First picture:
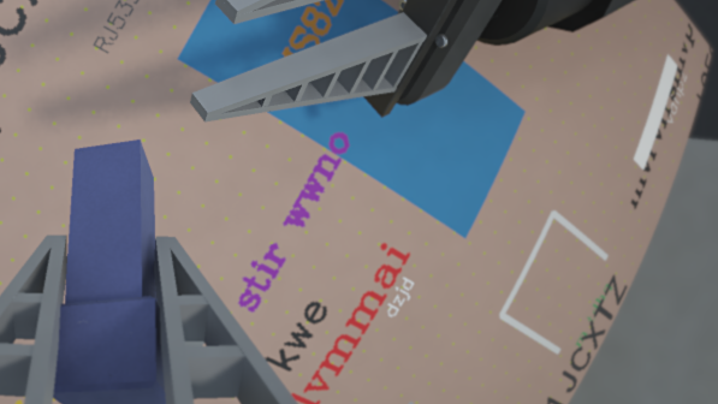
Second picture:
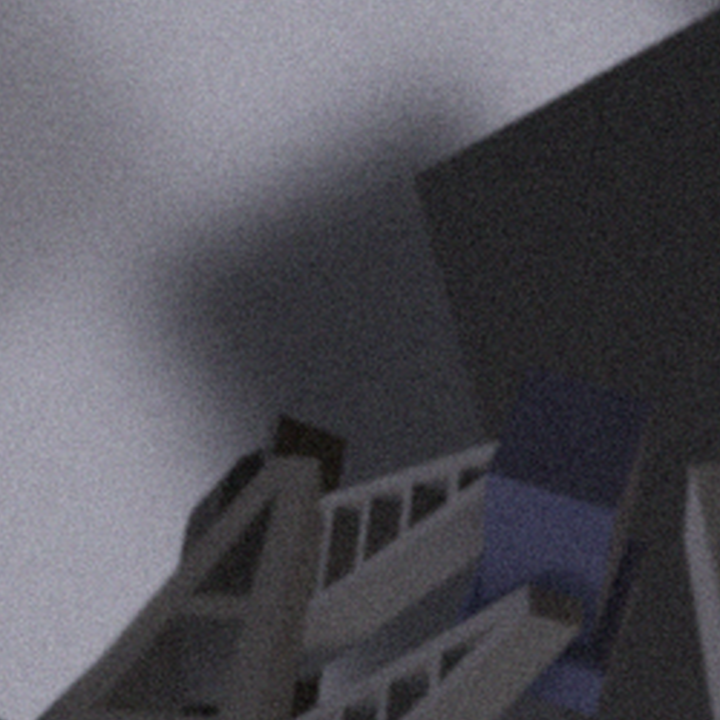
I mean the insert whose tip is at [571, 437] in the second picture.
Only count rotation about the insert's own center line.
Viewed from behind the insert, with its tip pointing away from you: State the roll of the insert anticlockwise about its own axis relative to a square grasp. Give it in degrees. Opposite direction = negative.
+15

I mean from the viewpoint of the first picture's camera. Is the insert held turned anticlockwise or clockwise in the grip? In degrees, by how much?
15° anticlockwise
